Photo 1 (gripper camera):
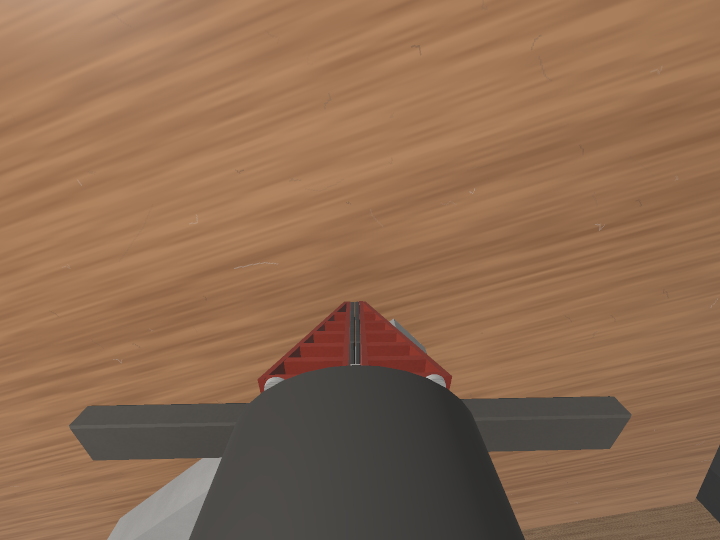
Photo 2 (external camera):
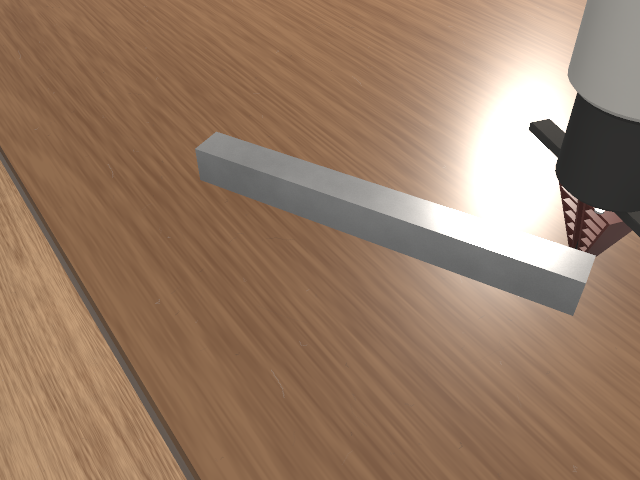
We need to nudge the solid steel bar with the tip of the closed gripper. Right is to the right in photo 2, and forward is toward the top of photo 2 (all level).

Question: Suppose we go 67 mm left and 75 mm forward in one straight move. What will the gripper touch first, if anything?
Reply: Nothing
